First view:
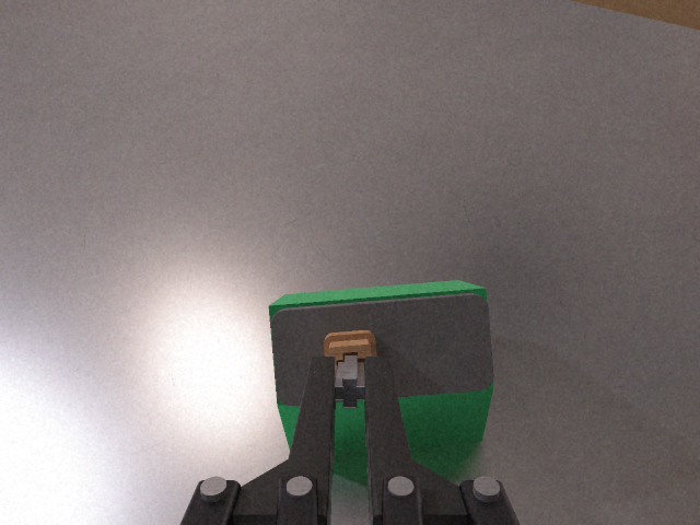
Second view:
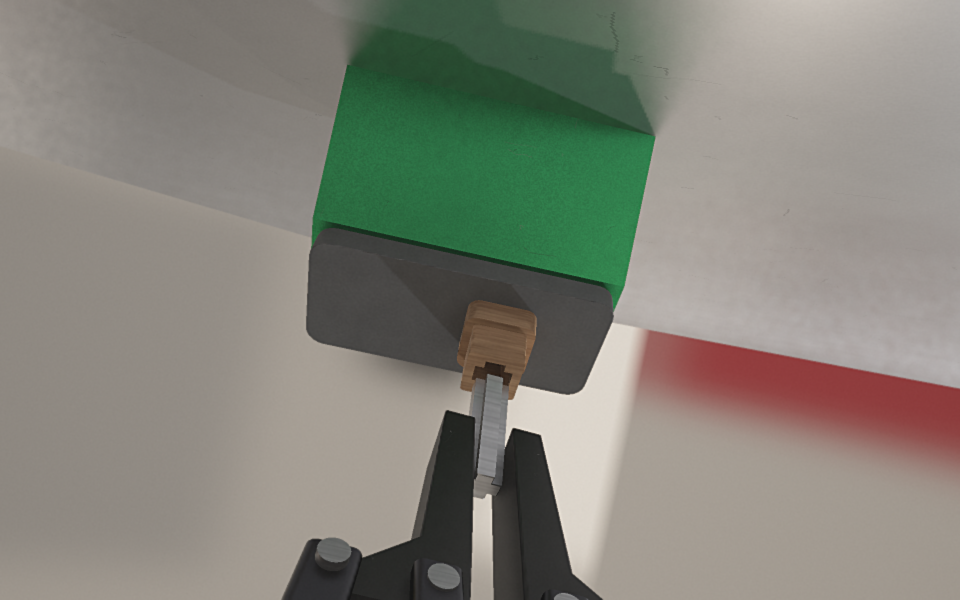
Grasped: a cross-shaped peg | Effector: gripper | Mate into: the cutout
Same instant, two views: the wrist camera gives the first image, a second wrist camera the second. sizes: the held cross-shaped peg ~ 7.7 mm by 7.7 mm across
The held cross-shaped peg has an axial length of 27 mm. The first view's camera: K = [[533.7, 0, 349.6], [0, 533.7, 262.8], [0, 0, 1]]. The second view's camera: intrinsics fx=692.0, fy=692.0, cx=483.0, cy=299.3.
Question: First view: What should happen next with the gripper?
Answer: Twist the cross-shaped peg 4.7 deg counterclockwise, as seen from its rear end. Then guide it straight in.

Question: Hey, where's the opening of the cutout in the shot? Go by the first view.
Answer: (351, 366)

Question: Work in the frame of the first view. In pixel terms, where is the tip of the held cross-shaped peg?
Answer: (351, 368)

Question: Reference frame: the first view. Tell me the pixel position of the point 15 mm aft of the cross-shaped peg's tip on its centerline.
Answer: (350, 380)

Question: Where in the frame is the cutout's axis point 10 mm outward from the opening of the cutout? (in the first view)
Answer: (351, 374)

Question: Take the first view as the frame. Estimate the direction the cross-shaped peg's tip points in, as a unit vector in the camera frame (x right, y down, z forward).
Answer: [0.01, -0.04, 1.00]

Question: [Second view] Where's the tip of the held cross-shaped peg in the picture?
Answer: (490, 386)

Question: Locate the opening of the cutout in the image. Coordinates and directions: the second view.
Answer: (491, 376)

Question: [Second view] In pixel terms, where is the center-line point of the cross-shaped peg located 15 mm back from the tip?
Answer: (485, 438)

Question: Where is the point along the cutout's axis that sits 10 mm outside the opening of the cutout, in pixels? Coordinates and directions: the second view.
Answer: (487, 409)

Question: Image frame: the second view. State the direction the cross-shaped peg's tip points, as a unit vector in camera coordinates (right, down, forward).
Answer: [0.08, -0.63, 0.77]

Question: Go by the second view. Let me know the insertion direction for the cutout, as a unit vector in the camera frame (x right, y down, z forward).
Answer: [0.10, -0.63, 0.77]

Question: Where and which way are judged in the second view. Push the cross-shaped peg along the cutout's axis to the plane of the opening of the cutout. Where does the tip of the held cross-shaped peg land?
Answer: (491, 377)

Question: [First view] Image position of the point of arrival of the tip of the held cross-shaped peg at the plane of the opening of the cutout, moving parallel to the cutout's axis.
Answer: (351, 365)
